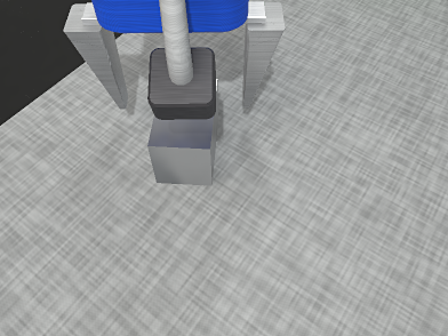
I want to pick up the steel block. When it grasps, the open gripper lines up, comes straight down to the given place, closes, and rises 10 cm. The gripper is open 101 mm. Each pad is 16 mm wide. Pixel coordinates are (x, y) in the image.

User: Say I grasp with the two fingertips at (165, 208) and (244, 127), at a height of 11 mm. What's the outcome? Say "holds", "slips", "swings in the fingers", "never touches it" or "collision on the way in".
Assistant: slips
